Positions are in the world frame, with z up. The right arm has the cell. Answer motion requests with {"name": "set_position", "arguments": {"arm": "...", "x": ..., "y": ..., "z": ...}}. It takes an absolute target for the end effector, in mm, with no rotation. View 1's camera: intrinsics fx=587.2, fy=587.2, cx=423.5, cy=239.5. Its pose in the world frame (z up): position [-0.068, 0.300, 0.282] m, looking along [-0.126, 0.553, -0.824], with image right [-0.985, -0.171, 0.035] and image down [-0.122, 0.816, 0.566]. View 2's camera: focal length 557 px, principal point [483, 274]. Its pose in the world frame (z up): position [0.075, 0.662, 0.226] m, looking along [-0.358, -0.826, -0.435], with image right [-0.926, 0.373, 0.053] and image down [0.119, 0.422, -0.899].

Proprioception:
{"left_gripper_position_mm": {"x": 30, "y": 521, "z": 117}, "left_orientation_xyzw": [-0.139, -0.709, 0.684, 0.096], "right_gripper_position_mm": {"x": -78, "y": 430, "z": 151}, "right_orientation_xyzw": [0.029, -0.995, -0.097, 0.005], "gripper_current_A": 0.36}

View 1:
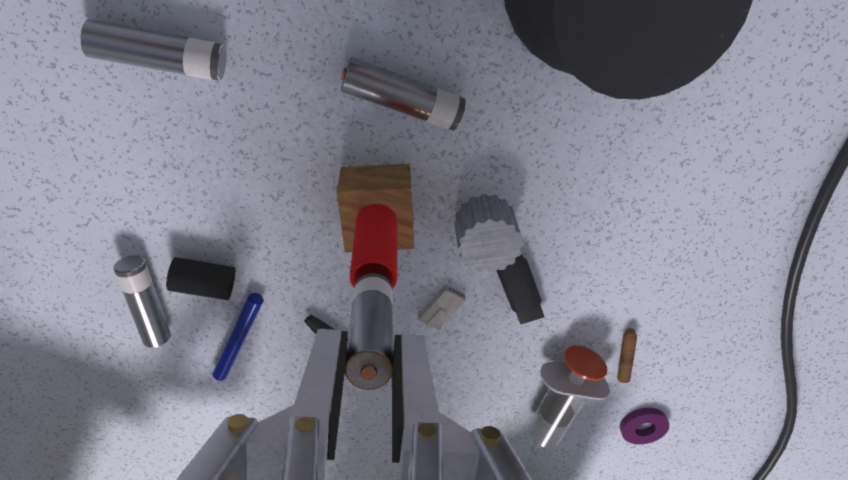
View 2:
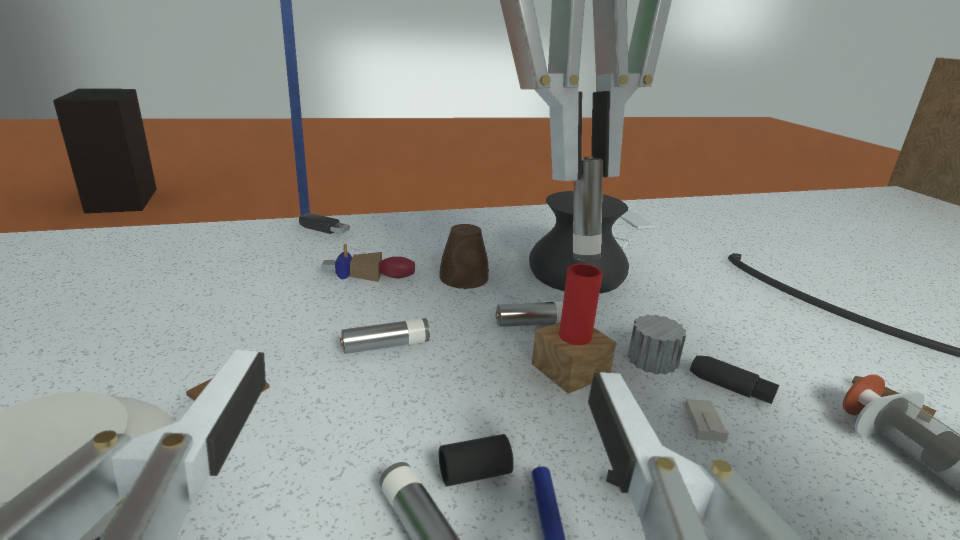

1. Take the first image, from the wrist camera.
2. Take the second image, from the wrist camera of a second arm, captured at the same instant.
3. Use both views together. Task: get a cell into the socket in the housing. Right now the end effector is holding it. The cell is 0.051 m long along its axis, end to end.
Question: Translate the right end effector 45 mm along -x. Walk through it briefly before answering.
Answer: Now at {"x": -78, "y": 430, "z": 151}
Move by {"x": -45, "y": 0, "z": 0}
x: -78 - 45 = -123
y: 430 + 0 = 430
z: 151 + 0 = 151
=> {"name": "set_position", "arguments": {"arm": "right", "x": -123, "y": 430, "z": 151}}
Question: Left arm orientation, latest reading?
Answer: [-0.139, -0.709, 0.684, 0.096]
